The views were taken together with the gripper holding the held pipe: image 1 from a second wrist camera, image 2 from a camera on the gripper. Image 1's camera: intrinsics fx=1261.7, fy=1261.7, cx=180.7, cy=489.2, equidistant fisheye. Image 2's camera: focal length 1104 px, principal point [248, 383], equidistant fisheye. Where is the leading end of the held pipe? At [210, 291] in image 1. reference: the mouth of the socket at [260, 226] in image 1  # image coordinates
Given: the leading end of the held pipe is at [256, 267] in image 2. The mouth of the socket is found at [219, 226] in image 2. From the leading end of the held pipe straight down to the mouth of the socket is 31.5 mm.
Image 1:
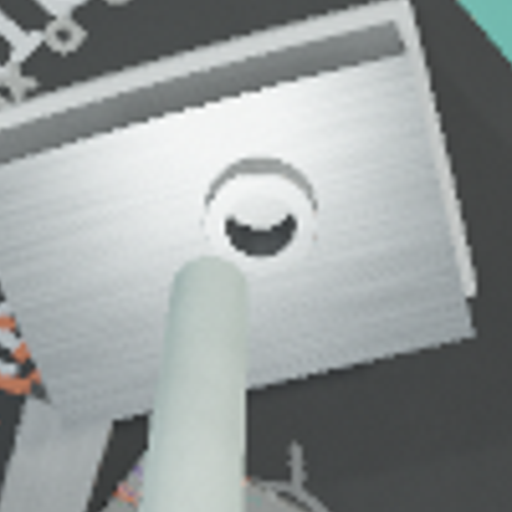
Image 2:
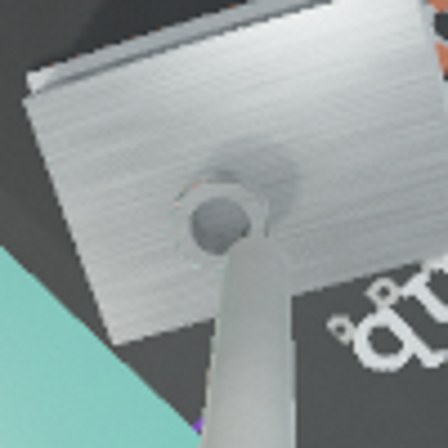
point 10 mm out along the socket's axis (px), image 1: [261, 246]
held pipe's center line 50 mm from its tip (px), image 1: [197, 431]
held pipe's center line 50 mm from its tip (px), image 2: [252, 358]
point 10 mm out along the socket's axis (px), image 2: [217, 237]
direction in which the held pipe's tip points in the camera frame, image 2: [0.02, -0.43, 0.90]
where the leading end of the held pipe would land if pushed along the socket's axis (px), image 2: [259, 229]
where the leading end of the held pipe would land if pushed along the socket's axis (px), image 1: [214, 222]
